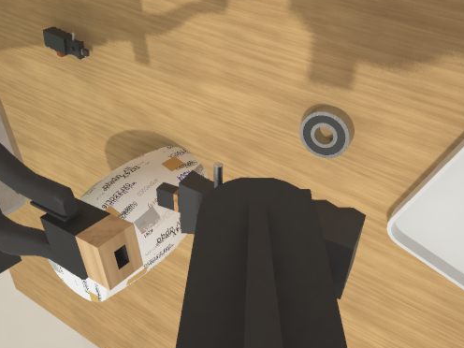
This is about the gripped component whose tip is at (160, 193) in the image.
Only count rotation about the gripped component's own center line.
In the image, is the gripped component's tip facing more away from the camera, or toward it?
away
